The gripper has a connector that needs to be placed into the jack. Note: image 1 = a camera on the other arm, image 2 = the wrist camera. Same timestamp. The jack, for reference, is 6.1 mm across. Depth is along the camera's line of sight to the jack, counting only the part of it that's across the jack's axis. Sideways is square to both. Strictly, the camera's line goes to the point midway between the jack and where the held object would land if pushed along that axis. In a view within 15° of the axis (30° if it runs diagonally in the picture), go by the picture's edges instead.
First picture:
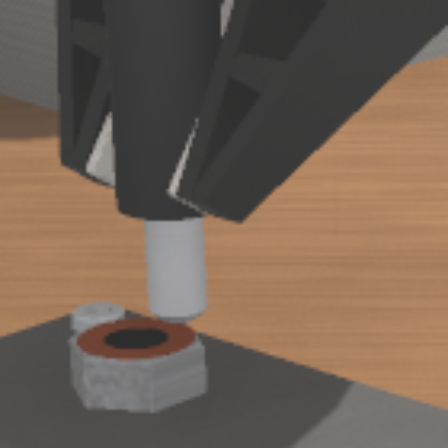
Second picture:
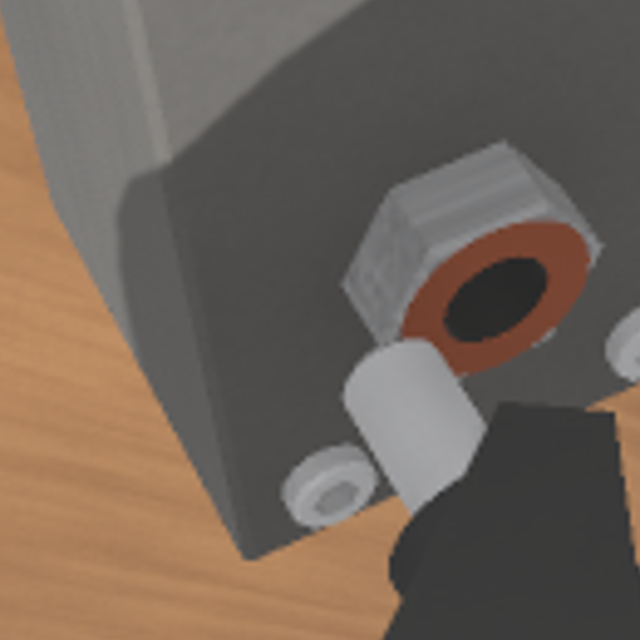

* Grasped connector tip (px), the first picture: (178, 315)
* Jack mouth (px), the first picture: (136, 338)
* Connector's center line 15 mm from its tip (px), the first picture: (170, 162)
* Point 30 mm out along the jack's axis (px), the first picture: (117, 20)
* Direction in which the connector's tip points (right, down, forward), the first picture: [0.07, 0.95, 0.29]
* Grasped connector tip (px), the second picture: (384, 367)
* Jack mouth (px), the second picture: (495, 299)
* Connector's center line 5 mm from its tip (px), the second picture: (428, 438)
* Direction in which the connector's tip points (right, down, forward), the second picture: [-0.45, -0.67, 0.58]
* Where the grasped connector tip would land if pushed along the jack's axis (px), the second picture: (383, 365)
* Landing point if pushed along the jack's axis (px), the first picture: (178, 317)
